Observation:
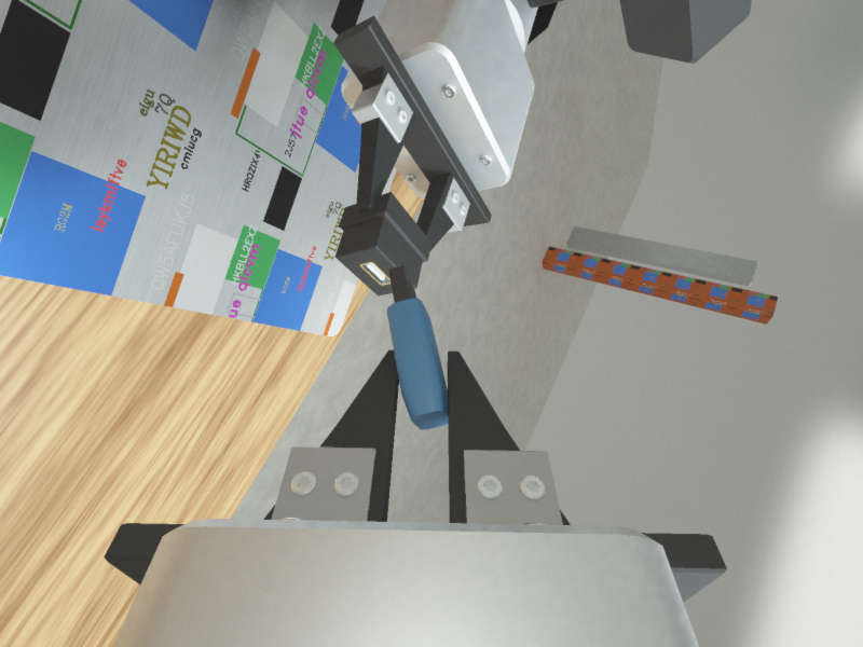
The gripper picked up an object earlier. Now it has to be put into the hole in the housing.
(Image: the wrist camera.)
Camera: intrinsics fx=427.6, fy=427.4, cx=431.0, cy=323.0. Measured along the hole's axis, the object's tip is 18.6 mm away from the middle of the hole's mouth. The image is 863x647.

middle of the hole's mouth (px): (376, 274)
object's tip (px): (401, 278)
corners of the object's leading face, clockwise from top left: (387, 269), (403, 264), (414, 287), (400, 291)
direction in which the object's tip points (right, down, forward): [-0.20, -0.85, 0.49]
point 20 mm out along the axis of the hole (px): (364, 321)
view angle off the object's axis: 54 deg
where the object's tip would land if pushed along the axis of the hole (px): (413, 228)
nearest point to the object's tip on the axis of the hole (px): (365, 318)

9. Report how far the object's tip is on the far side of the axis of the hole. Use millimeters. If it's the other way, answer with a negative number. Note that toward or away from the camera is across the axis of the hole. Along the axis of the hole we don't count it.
-29.5

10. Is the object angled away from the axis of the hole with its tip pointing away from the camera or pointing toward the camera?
away

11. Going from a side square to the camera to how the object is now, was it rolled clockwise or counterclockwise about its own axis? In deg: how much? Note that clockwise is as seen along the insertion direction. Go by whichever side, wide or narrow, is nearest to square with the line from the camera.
9 deg counterclockwise

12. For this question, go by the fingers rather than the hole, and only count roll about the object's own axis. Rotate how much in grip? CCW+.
-13°

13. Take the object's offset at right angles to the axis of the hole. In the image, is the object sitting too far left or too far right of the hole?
Right

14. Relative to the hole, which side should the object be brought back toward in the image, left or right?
Left

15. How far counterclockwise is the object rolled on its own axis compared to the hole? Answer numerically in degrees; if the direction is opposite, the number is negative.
-17

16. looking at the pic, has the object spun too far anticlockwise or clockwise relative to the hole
clockwise

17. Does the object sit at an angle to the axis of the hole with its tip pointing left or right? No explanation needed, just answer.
left
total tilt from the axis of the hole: 21 deg
